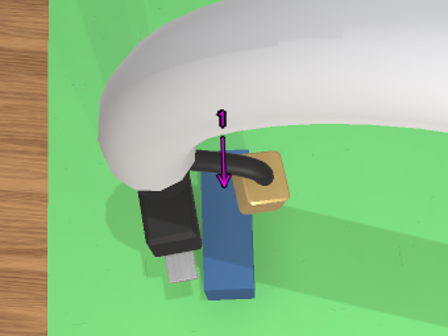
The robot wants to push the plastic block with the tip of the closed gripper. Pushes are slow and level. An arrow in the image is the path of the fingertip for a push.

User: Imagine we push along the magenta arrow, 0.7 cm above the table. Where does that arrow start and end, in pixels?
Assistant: From [222, 137] to [224, 185]

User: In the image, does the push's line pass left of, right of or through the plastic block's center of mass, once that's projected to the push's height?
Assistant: Through it

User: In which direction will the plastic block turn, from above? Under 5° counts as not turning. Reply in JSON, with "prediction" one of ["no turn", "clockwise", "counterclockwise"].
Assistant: {"prediction": "no turn"}
